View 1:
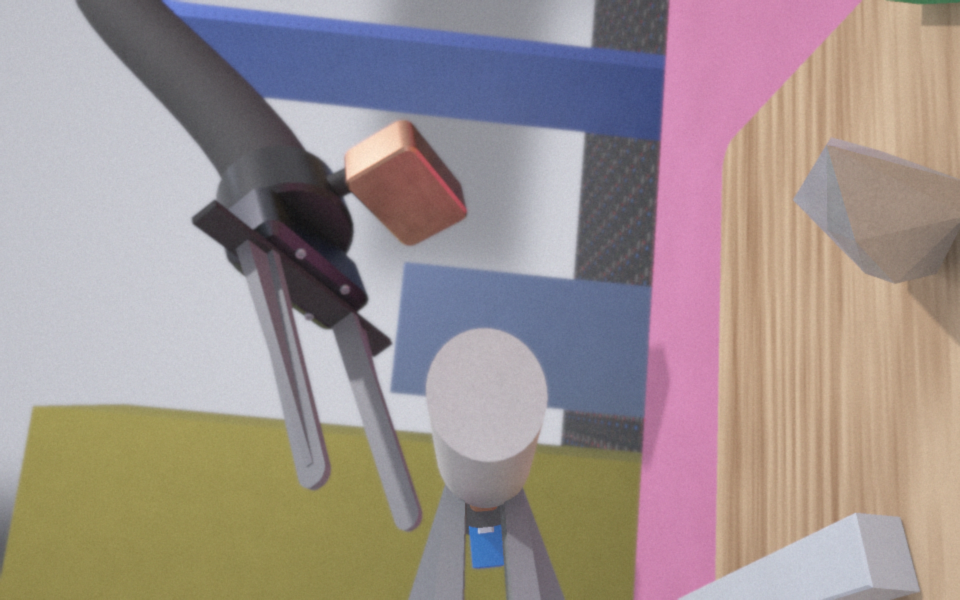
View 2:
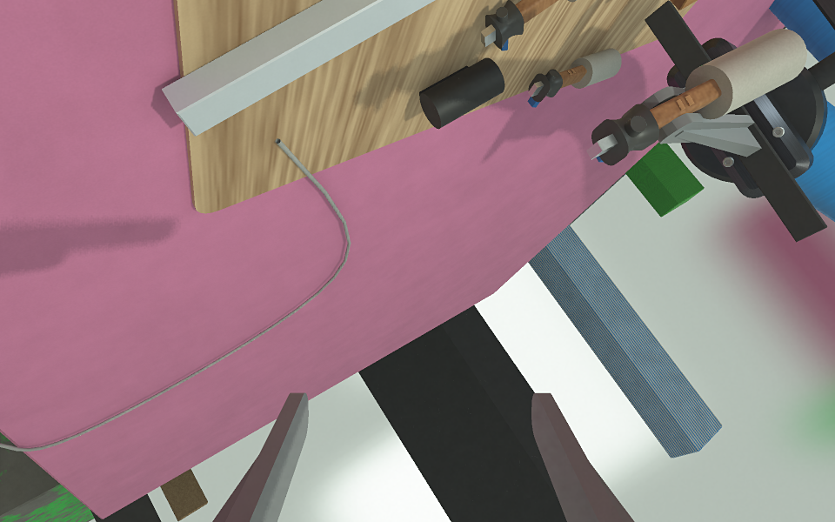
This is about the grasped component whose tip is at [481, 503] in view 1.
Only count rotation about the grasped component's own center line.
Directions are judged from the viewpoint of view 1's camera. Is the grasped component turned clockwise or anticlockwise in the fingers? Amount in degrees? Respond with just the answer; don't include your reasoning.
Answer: 5° anticlockwise
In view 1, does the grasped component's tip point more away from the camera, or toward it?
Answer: Away
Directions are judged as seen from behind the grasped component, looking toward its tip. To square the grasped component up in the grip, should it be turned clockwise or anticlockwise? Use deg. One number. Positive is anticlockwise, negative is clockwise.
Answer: -5
